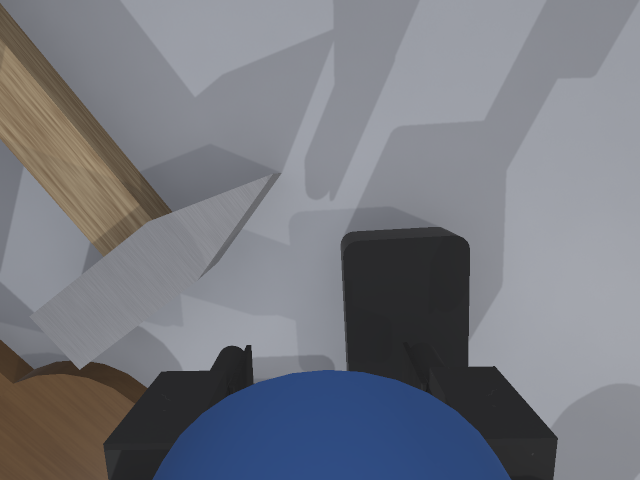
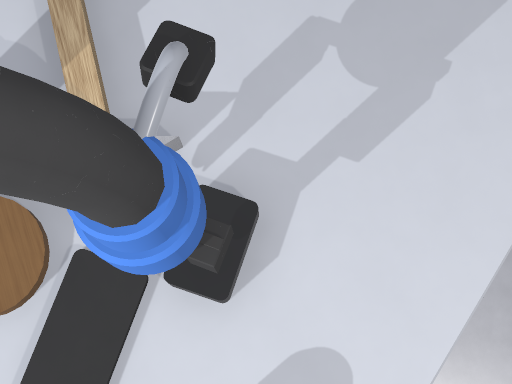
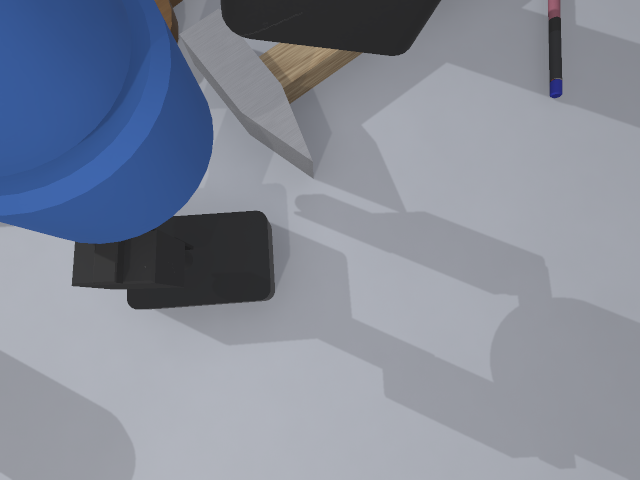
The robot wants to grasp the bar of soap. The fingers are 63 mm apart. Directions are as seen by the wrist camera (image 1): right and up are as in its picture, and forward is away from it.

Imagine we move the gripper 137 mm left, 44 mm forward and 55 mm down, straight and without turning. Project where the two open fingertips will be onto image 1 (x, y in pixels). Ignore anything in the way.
(15, 441) and (130, 440)

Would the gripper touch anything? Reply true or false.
true
